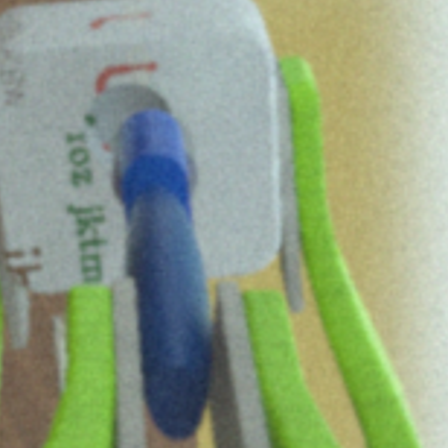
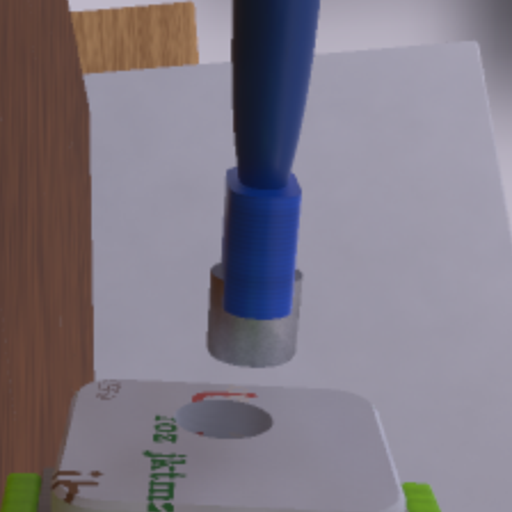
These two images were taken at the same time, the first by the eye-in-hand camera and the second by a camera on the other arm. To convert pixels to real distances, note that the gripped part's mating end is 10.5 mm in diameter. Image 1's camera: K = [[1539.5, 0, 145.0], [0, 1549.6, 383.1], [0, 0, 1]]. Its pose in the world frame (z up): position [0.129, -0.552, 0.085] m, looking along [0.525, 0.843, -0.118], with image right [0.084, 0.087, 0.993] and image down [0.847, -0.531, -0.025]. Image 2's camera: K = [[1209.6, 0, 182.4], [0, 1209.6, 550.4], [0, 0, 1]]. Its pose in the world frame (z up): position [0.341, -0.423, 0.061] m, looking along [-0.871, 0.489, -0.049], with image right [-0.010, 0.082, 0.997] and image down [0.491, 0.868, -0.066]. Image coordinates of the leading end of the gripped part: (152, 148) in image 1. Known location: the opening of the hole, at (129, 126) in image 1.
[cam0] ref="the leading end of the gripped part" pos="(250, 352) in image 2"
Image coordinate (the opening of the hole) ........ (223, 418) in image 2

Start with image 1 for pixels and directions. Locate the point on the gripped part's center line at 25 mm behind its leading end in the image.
(160, 236)

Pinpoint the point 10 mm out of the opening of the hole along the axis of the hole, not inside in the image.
(131, 157)

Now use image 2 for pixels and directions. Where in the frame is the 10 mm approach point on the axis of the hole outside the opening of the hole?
(228, 339)

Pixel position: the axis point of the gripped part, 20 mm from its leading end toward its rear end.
(263, 178)

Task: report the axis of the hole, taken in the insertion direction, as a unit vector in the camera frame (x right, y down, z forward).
[-0.04, 0.87, 0.49]

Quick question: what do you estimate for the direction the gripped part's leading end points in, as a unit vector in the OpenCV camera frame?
[-0.04, 0.87, 0.49]

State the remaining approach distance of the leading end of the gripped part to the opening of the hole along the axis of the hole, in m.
0.0084 m

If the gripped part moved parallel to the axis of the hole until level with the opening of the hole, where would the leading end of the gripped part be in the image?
(245, 418)

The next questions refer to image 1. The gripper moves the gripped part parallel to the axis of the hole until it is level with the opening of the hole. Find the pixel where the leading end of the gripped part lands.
(149, 122)

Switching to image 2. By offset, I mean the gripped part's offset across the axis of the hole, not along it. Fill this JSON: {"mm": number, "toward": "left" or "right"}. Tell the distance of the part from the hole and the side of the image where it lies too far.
{"mm": 2.7, "toward": "right"}

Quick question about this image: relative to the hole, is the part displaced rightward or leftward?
It's displaced rightward.

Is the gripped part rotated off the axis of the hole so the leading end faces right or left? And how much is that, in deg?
0 deg

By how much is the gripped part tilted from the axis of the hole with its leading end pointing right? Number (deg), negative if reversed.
0

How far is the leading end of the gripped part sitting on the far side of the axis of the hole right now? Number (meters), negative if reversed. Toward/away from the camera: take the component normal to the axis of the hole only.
0.0005

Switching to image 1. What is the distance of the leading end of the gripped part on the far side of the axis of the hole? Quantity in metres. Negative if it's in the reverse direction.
-0.0003
